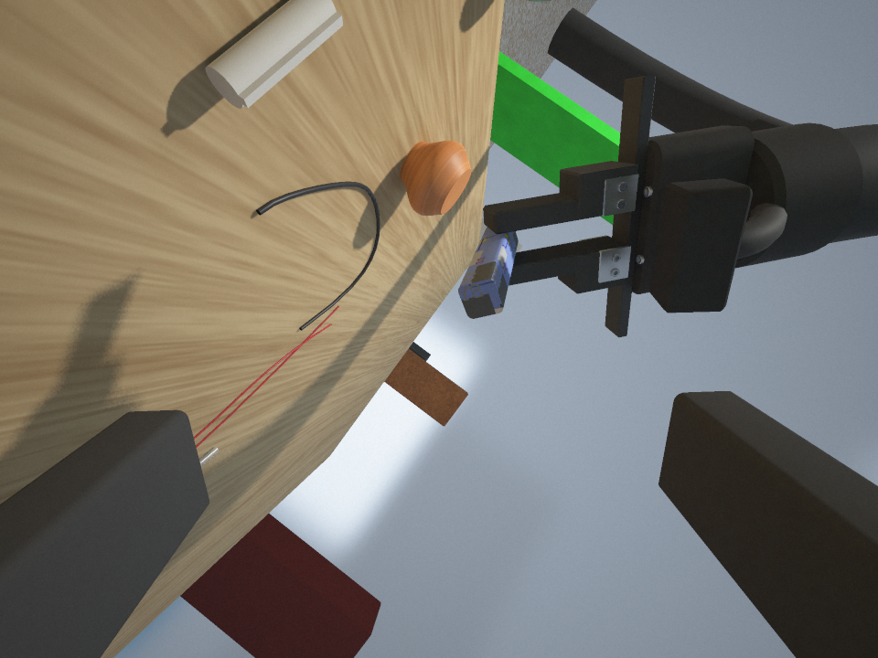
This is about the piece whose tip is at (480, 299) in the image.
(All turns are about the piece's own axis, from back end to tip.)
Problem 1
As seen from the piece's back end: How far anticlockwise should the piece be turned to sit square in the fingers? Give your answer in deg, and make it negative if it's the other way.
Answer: +14
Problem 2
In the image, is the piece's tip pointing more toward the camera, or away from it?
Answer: Toward
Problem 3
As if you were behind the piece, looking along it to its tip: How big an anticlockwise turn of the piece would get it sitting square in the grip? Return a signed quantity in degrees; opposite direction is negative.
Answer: +14
